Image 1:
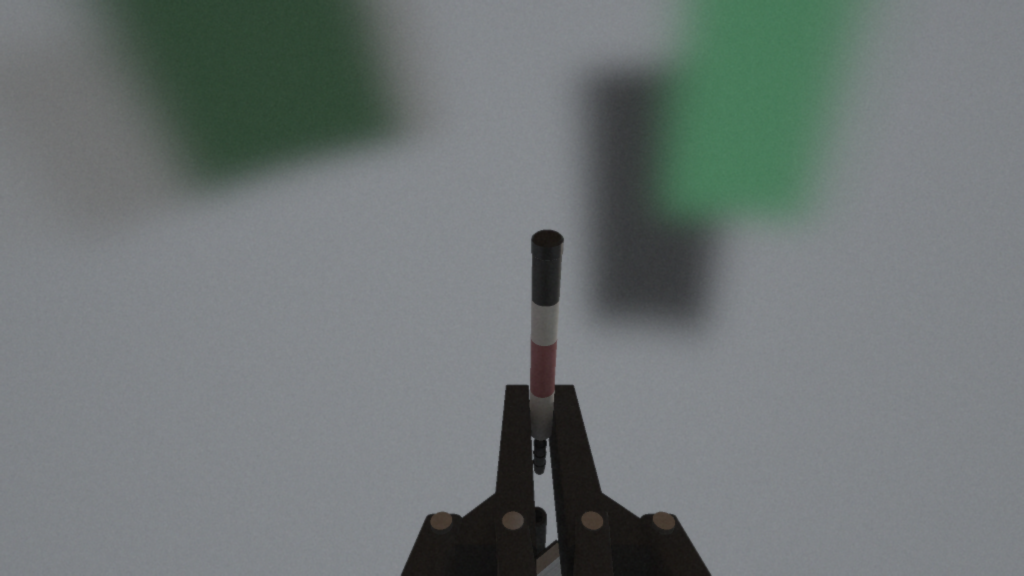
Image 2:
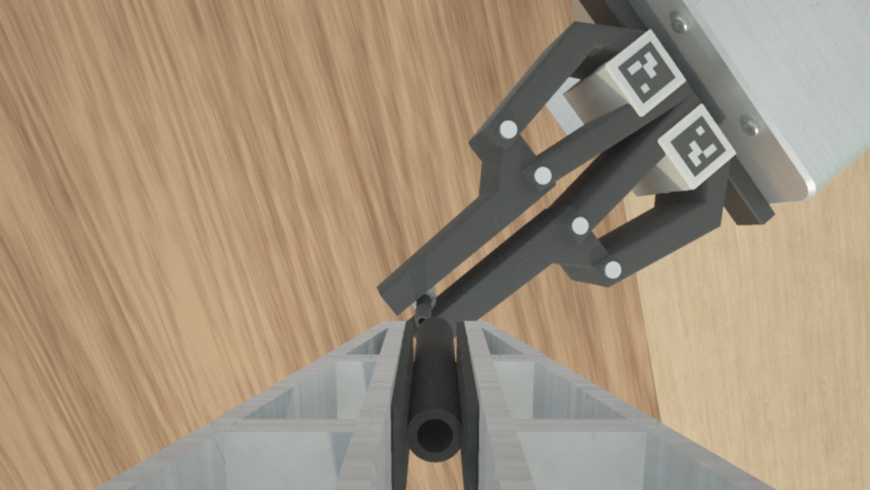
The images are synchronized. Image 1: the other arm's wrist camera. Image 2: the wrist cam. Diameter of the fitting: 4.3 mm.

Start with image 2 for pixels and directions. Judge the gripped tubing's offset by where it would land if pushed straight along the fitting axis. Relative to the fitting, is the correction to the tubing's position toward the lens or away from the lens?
Away from the lens

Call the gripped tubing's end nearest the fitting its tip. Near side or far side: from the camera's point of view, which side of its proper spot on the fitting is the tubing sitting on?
Near side

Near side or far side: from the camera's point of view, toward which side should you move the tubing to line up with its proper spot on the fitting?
Far side

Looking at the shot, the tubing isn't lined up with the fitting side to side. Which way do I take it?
Left

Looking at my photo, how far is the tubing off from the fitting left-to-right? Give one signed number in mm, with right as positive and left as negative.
+2.9 mm
